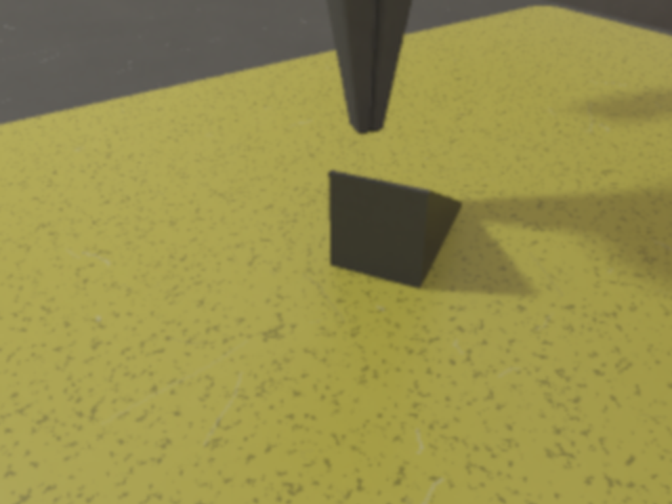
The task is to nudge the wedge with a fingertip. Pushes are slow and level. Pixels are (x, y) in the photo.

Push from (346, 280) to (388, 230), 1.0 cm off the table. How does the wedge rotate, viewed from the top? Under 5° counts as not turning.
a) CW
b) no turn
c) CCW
b
